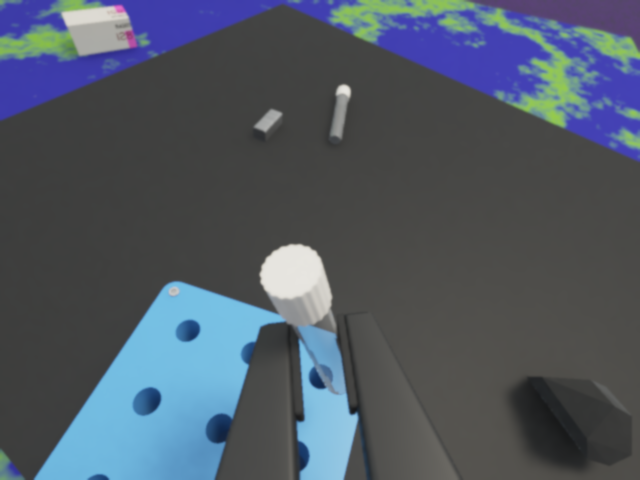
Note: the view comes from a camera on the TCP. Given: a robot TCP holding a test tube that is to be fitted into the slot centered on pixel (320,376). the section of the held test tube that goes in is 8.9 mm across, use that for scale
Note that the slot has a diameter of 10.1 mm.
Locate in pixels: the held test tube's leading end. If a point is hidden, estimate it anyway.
[339, 380]
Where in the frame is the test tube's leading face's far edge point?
[342, 368]
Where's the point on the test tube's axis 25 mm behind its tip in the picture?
[327, 352]
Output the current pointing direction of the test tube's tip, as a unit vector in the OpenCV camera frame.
[0.14, 0.60, 0.78]
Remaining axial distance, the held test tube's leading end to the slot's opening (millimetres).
34 mm
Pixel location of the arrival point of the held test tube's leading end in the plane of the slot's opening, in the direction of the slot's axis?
[328, 408]
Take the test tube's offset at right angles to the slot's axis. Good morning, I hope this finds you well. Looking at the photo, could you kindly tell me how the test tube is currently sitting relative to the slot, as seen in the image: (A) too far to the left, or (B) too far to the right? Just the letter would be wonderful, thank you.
B
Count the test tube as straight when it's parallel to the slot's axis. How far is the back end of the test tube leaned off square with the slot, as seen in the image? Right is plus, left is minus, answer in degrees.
-13.4°
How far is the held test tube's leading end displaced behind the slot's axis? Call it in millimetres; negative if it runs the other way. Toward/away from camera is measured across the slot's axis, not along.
-10
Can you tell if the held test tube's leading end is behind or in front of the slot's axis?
in front
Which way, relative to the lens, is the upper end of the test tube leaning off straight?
Toward the lens
